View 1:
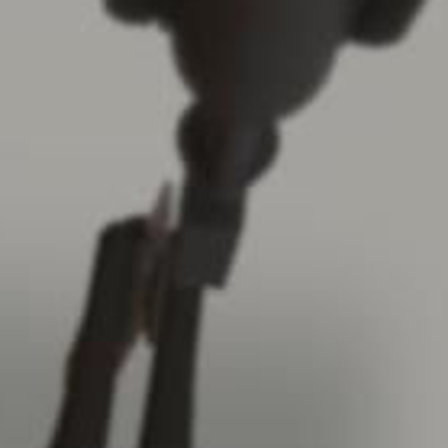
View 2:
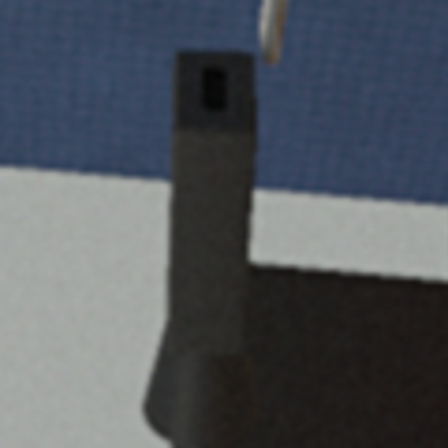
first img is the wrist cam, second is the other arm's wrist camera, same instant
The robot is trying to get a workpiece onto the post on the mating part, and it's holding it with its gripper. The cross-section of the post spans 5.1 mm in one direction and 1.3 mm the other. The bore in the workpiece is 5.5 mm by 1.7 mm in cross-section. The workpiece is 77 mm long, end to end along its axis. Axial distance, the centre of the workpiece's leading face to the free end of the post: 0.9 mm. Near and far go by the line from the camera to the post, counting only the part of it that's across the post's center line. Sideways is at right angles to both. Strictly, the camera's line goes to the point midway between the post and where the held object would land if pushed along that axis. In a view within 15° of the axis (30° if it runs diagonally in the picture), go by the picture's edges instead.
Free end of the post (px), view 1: (168, 202)
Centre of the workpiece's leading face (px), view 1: (201, 244)
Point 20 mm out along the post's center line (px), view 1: (193, 149)
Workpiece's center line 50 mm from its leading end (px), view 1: (250, 46)
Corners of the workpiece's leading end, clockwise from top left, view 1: (178, 199), (232, 204), (225, 291), (169, 285)
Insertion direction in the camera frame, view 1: [-0.04, 0.17, 0.98]
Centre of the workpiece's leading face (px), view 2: (214, 88)
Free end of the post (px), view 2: (269, 48)
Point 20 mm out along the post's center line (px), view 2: (237, 275)
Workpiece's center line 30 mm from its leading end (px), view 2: (200, 400)
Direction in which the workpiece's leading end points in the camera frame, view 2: [-0.02, -0.76, -0.65]
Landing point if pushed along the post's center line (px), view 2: (215, 77)
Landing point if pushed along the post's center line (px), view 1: (200, 246)
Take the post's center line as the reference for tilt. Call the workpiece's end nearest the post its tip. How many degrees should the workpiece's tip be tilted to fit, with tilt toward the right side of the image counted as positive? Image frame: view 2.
4°
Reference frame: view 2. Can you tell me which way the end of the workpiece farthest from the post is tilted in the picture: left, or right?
Right
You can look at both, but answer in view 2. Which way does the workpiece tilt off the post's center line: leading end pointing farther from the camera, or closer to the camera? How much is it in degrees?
Closer, 4 deg
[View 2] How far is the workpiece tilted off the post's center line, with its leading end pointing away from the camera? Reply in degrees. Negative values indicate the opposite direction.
-4
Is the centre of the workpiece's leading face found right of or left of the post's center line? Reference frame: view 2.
Left
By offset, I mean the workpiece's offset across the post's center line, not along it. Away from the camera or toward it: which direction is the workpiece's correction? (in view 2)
Away from the camera.
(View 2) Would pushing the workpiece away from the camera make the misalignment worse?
No
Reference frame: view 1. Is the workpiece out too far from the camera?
No
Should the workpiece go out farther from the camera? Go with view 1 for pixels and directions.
Yes
